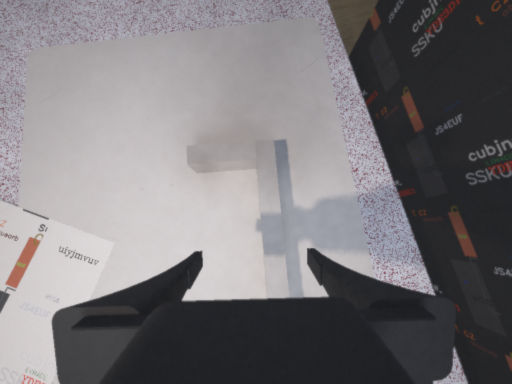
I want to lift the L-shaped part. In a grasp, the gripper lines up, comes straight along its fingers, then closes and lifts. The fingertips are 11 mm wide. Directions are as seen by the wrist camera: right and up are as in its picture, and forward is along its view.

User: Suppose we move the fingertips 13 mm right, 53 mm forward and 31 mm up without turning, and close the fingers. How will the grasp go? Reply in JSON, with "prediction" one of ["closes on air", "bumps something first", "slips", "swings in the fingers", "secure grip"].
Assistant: {"prediction": "closes on air"}

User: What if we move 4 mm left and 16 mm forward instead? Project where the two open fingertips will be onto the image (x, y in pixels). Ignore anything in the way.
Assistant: (203, 251) and (296, 249)

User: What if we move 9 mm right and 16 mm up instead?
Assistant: (216, 234) and (320, 231)
